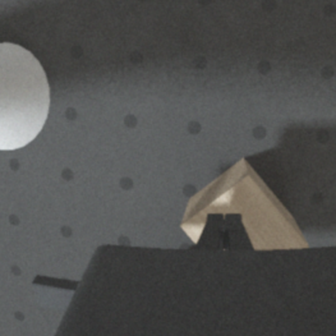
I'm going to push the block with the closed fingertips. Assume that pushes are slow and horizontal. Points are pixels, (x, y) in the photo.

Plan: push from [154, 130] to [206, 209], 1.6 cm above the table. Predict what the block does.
It slides, and turns counterclockwise by about 30° (seen from above).
